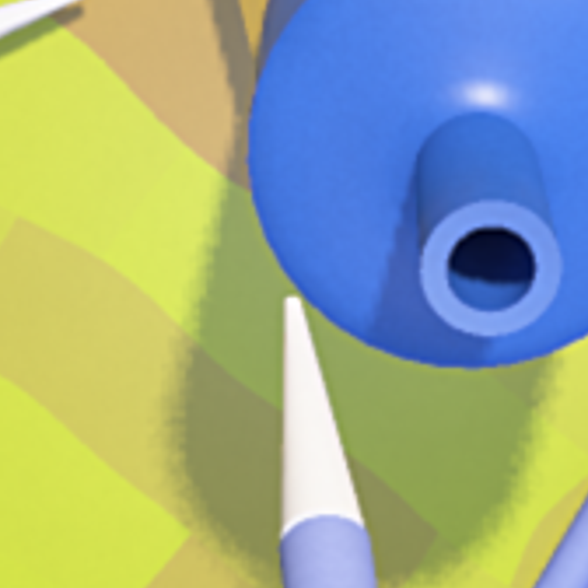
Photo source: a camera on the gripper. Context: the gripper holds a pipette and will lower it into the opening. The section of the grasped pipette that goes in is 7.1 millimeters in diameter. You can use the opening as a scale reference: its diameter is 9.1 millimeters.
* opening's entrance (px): [491, 269]
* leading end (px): [292, 302]
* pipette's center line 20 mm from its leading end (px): [311, 451]
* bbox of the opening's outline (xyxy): [445, 225, 536, 312]
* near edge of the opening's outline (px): [490, 225]
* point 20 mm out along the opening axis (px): [502, 341]
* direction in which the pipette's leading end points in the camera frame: [-0.10, -0.75, 0.65]
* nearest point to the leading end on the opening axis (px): [501, 337]
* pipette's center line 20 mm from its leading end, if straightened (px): [287, 384]

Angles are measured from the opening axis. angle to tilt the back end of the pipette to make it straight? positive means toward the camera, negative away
+20.1°

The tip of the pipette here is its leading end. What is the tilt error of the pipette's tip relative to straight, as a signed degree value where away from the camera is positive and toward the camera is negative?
-20.1°

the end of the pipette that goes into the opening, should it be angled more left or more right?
right

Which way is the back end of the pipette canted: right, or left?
It's canted right.

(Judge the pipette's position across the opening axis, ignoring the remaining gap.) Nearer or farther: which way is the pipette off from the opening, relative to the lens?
Nearer
